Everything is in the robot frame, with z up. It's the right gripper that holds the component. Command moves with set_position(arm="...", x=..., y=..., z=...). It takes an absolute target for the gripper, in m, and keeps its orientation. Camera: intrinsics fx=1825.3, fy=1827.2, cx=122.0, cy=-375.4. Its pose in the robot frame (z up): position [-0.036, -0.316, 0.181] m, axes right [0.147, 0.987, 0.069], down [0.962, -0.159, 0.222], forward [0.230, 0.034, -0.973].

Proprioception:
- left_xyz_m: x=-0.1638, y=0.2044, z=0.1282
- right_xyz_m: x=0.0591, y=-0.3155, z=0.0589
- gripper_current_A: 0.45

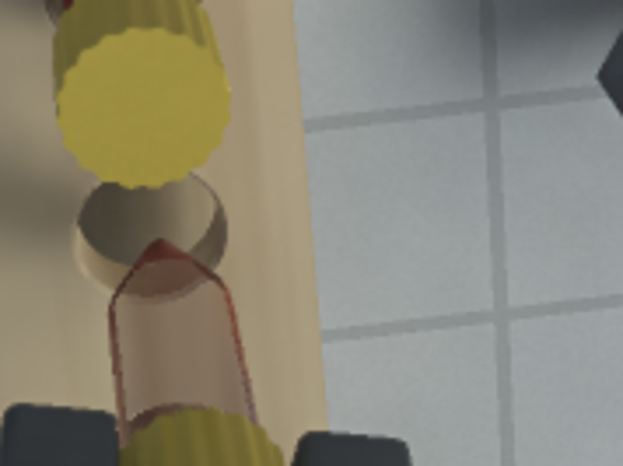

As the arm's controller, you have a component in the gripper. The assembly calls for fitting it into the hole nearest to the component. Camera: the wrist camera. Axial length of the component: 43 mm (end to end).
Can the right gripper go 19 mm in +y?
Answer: set_position(arm="right", x=0.0591, y=-0.2965, z=0.0589)
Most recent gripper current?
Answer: 0.45 A
